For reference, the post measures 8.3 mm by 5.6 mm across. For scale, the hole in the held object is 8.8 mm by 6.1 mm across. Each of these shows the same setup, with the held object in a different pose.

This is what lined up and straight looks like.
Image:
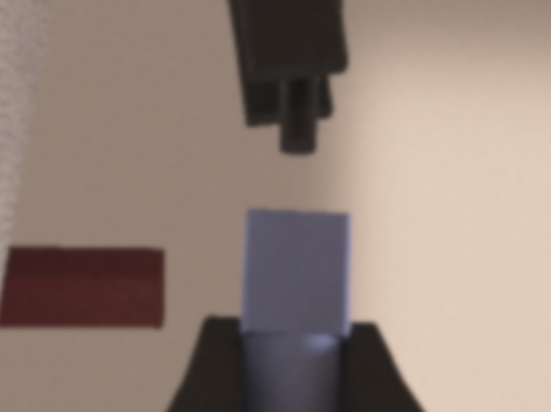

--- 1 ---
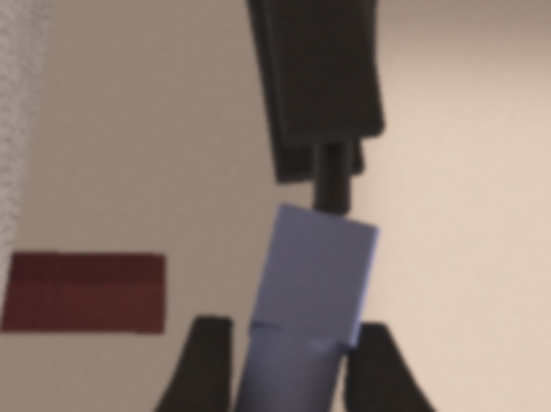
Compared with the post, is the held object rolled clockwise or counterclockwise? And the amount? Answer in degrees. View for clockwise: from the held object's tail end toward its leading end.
0 deg
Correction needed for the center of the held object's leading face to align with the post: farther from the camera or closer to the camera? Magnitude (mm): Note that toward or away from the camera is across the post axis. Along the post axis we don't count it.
Closer, 1 mm
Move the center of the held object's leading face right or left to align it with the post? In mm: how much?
Right, 1 mm
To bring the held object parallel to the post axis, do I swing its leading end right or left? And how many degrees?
Left, 11 deg
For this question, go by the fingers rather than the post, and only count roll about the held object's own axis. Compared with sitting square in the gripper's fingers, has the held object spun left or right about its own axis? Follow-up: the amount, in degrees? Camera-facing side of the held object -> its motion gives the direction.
0 deg
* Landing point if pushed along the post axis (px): (325, 212)
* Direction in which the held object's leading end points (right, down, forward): [0.23, -0.95, 0.22]

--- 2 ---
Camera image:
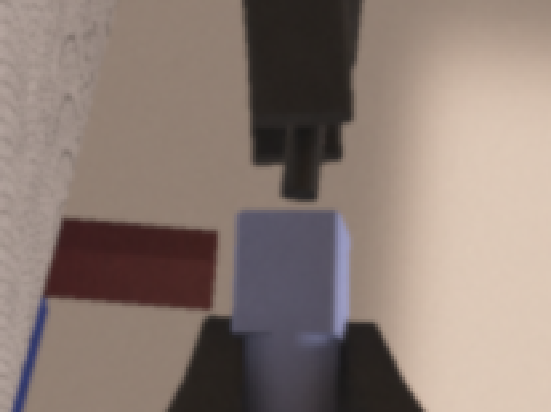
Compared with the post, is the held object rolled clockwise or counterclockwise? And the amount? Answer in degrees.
Counterclockwise, 9 deg
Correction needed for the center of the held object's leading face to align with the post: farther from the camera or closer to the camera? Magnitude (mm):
Closer, 4 mm
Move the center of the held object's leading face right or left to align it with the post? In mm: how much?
0 mm
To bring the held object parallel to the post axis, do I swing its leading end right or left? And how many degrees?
Right, 5 deg
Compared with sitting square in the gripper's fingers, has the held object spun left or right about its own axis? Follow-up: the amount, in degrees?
Left, 12 deg
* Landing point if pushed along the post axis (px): (297, 200)
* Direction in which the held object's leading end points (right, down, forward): [0.03, -0.98, 0.21]

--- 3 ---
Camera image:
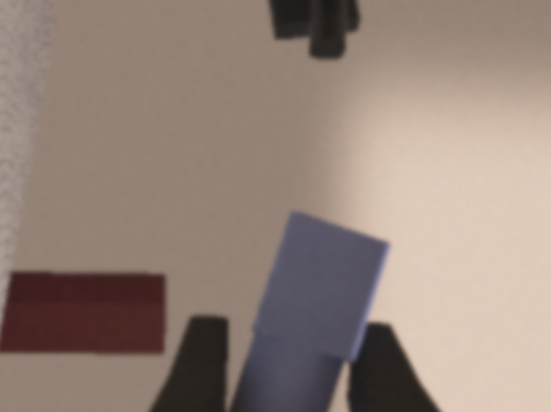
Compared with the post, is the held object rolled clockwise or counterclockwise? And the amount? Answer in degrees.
0 deg
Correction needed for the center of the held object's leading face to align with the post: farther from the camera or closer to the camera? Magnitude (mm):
0 mm
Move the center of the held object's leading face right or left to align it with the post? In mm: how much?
Left, 2 mm
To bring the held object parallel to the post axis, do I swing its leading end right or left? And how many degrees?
Left, 17 deg
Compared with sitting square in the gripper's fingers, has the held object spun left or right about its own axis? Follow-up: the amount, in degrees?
Left, 1 deg
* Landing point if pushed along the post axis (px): (340, 48)
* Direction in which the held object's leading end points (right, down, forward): [0.32, -0.94, 0.11]

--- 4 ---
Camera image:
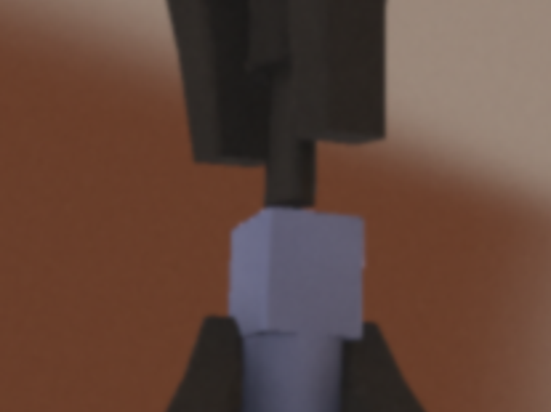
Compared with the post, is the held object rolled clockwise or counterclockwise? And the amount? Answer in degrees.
Counterclockwise, 28 deg
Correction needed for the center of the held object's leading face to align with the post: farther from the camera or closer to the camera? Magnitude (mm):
Closer, 2 mm
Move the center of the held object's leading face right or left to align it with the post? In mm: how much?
Left, 1 mm
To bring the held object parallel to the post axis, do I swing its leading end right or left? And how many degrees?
0 deg
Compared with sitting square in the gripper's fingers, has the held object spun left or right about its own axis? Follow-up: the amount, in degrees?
Right, 17 deg
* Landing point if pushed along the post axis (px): (296, 208)
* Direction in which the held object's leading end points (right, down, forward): [0.03, -0.98, 0.21]

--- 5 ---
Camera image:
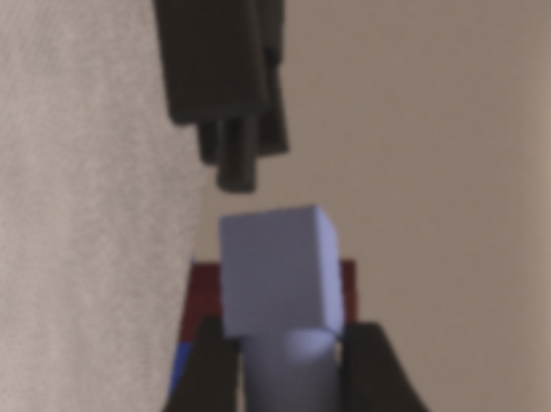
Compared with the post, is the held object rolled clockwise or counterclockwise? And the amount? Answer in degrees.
Counterclockwise, 3 deg
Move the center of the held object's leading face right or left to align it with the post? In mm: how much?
Left, 7 mm
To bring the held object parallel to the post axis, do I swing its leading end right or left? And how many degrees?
Right, 6 deg
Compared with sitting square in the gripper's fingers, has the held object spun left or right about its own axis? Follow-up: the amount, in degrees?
Left, 14 deg
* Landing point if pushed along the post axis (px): (280, 188)
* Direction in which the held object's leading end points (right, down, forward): [-0.07, -0.97, 0.23]
